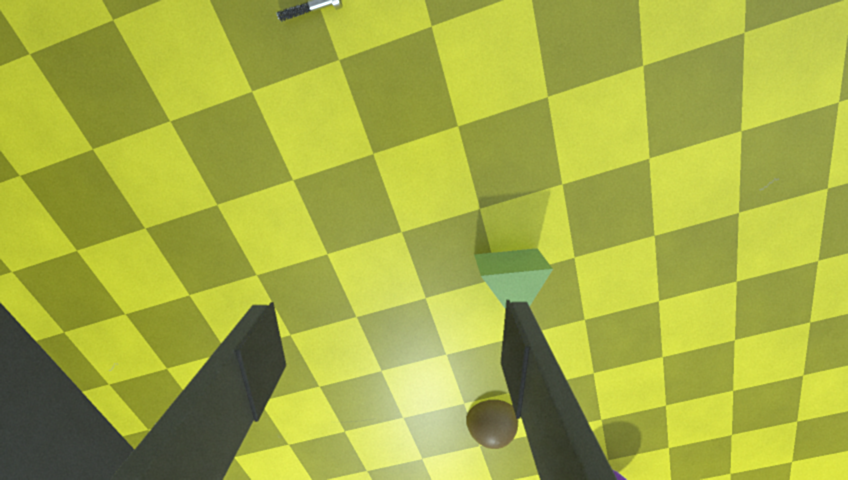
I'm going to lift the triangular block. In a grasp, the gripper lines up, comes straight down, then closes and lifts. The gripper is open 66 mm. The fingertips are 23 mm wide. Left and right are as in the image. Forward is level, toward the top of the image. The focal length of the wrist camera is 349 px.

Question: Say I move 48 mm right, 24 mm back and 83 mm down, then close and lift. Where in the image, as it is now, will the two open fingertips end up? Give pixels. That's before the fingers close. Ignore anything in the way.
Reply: (433, 275) and (554, 273)

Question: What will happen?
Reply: It's held firmly, and lifts cleanly.

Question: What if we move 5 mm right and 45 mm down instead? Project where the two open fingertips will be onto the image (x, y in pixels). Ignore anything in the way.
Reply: (334, 266) and (493, 264)

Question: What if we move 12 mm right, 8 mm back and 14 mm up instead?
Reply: (310, 392) and (555, 390)

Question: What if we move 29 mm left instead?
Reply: (183, 334) and (406, 332)

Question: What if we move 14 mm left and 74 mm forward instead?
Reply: (161, 51) and (467, 48)

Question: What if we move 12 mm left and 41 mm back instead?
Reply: (263, 432) and (456, 430)

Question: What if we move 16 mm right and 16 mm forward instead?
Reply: (330, 286) and (566, 283)

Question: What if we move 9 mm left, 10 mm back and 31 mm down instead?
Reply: (290, 305) and (459, 303)
